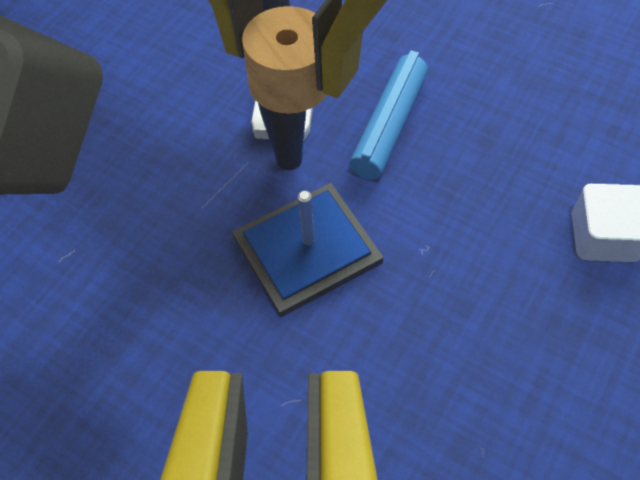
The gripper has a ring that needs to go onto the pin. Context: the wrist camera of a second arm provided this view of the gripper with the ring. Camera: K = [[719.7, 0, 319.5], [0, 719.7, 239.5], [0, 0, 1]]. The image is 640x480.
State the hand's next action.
Shift the ring 1.3 mm right and 0.6 mm closer to the camera. Then slide it straight on.
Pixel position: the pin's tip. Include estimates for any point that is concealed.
(304, 195)
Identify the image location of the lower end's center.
(289, 82)
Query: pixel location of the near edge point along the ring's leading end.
(293, 113)
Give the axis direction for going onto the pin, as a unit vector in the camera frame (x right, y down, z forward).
[0.03, 0.50, 0.87]
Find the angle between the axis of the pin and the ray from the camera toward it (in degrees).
33
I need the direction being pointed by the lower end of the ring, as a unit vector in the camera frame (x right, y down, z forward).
[0.01, 0.51, 0.86]
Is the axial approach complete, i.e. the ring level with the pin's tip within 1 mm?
No
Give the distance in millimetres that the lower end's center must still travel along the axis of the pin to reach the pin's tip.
73.4 mm
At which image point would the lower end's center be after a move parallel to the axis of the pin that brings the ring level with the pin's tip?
(301, 194)
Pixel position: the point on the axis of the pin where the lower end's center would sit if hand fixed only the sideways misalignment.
(293, 83)
